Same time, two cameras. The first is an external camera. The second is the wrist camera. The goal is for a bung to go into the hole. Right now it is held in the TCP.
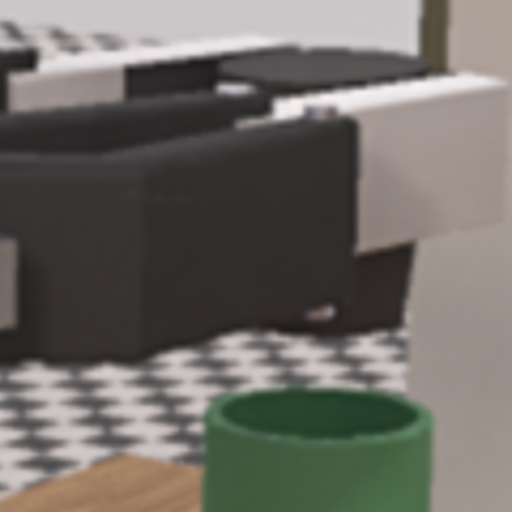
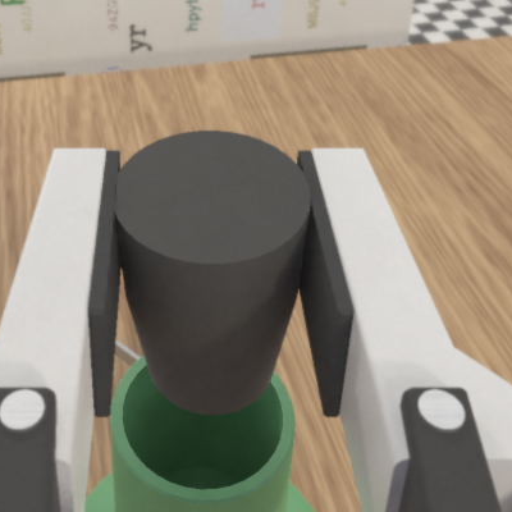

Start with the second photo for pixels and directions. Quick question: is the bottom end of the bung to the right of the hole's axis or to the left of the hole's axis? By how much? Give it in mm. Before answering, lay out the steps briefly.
Bottom at [210, 356], hole at [202, 411]
Gap along the axis ≈ 13.7 mm
Pushed straight in, it lands at [208, 410]
Its miss has a component of 6.4 px to the right
Scale that way ≈ 5.6 px/mm
Offset = 6.4 / 5.6 = 1.1 mm
So: right, 1.1 mm

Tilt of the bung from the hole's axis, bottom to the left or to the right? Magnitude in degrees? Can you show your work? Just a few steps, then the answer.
Bottom at [210, 356]
30 mm back along its center line: [210, 225]
If it were straight, that would be at [215, 219]
The difference has a component of 4.4 px to the left
At about 6.53 px/mm, that's 4.4 / 6.53 = 0.7 mm
Its top leans asin(0.7 / 30) = 1° that way, so its bottom points to the right
So: right, 1°

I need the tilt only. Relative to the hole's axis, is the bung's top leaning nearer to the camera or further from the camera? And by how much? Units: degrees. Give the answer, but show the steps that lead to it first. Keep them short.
If it were straight, the bung would be seen about 40° from end-on
It's seen about 38° from end-on
Its top leans 40 - 38 = 2° nearer to the camera, so its bottom points further from the camera
So: nearer, 2°

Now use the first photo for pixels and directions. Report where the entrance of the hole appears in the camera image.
[319, 413]

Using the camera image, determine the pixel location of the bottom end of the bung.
[328, 321]

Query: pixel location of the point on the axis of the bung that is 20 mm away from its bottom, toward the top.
[326, 183]

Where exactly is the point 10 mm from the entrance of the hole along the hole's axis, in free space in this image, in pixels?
[321, 345]

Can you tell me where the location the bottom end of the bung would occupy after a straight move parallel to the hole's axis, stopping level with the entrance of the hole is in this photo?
[325, 414]

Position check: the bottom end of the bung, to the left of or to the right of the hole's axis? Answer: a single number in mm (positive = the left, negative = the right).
-0.9
